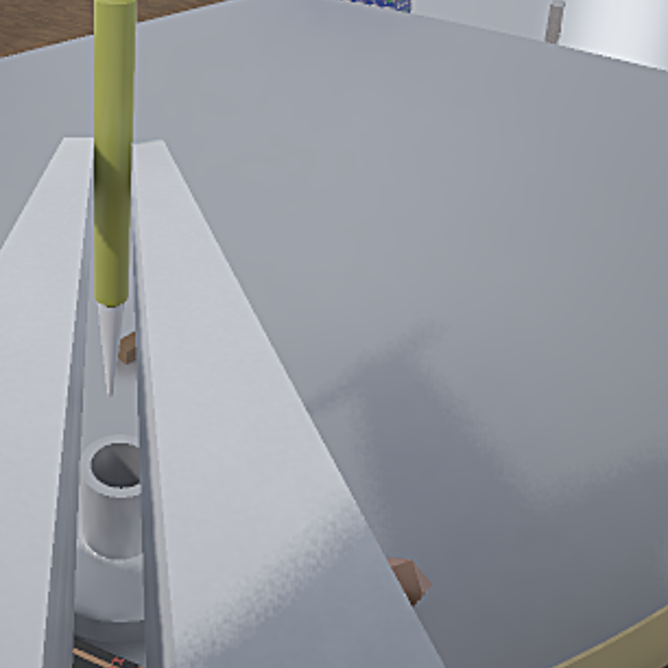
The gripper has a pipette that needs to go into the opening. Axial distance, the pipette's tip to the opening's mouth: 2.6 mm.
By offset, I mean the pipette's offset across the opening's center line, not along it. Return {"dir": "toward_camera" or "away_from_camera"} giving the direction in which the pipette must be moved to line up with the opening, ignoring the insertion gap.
{"dir": "toward_camera"}
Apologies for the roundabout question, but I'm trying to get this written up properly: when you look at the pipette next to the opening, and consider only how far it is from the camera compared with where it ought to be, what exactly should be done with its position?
Move it closer to the camera
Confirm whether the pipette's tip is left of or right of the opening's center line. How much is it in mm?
Left, 2.8 mm
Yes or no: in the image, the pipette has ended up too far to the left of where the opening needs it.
Yes
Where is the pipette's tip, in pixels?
[110, 395]
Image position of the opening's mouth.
[120, 464]
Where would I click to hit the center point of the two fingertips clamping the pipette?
[112, 156]
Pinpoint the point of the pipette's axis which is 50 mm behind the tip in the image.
[111, 242]
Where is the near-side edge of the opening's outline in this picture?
[120, 488]
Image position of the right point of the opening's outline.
[150, 465]
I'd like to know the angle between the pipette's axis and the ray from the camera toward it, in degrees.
41°
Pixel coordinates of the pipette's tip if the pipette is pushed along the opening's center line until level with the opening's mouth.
[110, 401]
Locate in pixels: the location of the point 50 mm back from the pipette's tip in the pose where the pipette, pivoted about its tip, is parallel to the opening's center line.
[111, 242]
